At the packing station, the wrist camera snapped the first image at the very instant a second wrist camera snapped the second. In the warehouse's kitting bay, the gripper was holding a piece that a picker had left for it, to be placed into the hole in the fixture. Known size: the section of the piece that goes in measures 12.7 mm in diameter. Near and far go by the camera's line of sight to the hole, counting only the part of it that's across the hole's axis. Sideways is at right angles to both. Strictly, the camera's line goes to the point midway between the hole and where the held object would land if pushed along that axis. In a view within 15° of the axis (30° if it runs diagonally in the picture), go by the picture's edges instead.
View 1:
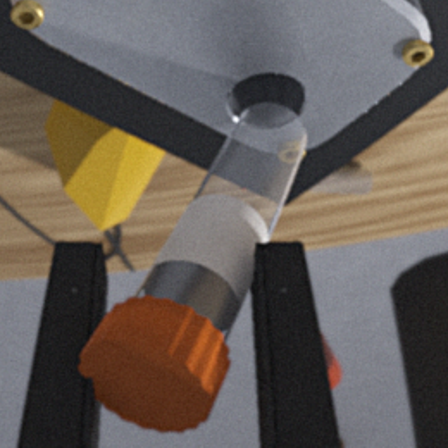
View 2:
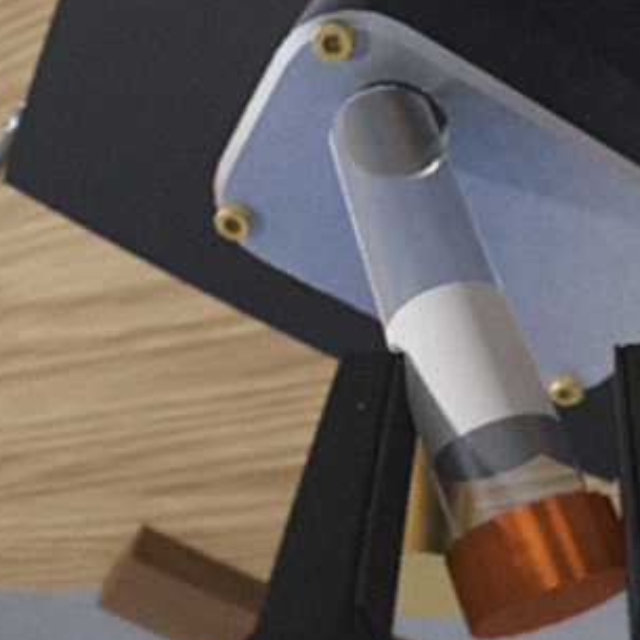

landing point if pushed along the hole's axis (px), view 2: (383, 107)
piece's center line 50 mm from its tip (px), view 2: (516, 500)
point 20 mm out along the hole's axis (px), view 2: (368, 220)
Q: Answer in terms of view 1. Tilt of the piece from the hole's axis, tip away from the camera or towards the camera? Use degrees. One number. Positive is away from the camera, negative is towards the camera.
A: 22
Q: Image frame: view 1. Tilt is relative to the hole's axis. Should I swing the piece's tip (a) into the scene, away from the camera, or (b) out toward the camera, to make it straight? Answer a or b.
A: b
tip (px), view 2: (378, 122)
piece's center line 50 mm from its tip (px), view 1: (175, 327)
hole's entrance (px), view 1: (267, 102)
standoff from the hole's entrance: 0.0040 m
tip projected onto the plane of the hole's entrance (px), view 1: (270, 115)
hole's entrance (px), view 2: (394, 132)
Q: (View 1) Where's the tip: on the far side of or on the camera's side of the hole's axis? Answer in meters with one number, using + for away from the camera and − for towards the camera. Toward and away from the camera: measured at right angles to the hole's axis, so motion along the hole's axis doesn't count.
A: 0.0037
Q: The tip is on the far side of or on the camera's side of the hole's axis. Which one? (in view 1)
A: far side
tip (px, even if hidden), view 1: (272, 132)
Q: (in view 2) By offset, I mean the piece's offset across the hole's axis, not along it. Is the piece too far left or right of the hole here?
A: left
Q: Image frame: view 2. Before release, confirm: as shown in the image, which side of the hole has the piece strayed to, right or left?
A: Left
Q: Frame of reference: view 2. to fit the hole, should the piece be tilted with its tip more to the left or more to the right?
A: right
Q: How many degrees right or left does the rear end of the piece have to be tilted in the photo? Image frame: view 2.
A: 26° left.
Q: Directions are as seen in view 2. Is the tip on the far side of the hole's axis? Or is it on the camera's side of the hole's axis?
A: camera's side
